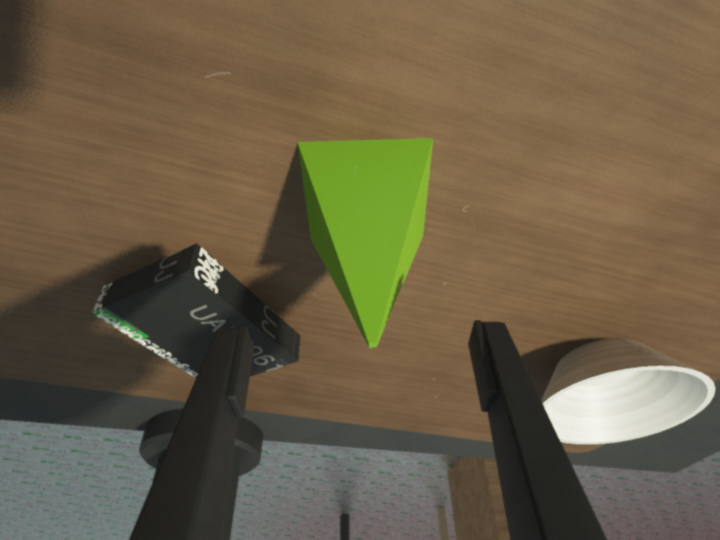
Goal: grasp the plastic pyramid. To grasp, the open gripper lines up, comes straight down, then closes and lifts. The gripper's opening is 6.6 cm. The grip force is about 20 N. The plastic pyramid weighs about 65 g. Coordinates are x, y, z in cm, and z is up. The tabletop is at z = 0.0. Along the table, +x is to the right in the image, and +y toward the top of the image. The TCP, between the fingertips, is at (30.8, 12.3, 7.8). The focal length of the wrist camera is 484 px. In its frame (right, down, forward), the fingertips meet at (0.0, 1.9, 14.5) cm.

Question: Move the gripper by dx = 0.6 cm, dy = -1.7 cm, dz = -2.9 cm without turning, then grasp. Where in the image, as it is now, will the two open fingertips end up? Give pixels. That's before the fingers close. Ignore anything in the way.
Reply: (284, 296) and (464, 292)

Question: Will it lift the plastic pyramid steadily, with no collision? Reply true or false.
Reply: true
